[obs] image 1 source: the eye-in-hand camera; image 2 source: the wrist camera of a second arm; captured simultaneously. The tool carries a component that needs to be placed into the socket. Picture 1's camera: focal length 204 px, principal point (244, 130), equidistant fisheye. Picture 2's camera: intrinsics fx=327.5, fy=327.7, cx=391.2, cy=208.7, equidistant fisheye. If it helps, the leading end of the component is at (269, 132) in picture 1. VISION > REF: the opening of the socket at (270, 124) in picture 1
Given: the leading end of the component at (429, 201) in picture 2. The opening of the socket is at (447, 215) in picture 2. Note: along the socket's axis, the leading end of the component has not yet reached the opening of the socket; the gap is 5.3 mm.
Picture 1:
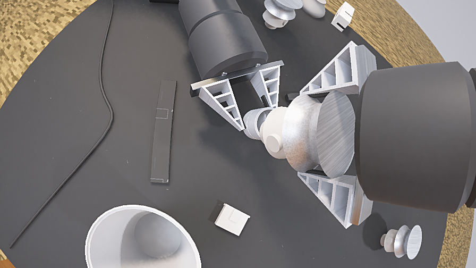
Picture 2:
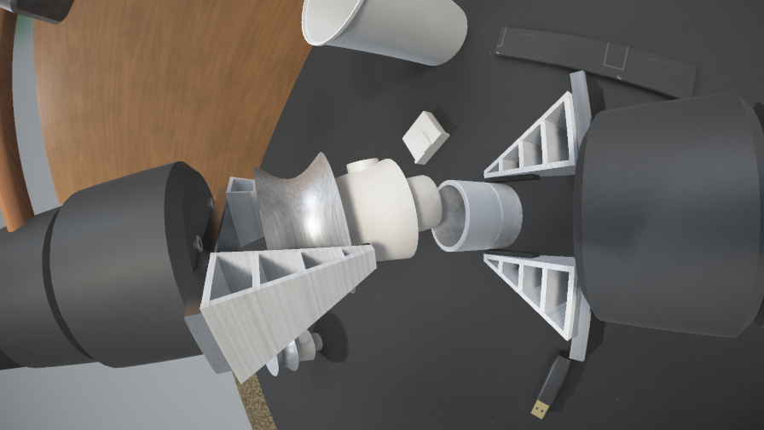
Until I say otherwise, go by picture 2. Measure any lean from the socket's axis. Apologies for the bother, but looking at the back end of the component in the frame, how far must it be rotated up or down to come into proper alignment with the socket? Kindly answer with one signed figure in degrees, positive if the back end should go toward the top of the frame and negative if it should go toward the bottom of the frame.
+13.2°

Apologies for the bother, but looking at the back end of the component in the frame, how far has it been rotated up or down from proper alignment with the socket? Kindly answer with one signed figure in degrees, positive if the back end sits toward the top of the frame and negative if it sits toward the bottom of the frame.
-13.2°

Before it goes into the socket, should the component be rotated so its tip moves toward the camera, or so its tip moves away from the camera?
It should be rotated so its tip moves away from the camera.

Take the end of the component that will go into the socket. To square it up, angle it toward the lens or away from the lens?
Away from the lens

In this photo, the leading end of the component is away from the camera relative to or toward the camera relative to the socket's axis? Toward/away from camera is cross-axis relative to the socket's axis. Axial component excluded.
away
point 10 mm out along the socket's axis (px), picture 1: (276, 124)
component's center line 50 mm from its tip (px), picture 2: (302, 230)
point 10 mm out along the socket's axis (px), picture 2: (425, 215)
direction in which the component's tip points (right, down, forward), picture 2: [0.92, -0.22, 0.32]
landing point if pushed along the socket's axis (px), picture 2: (440, 201)
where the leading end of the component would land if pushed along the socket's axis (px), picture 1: (266, 132)
